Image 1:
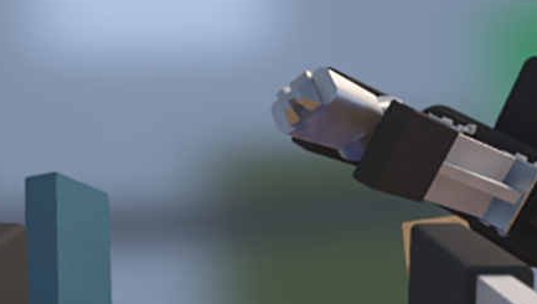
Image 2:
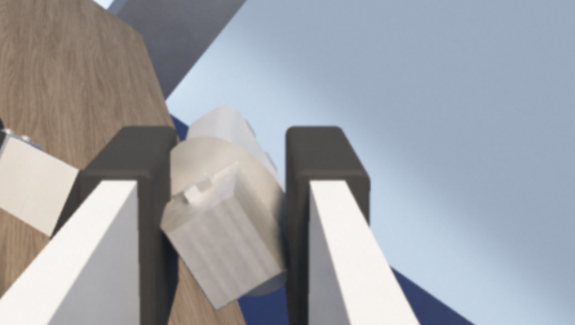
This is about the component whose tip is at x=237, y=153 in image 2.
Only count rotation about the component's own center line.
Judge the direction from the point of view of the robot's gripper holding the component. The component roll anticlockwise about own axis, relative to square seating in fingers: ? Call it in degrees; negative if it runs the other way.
32
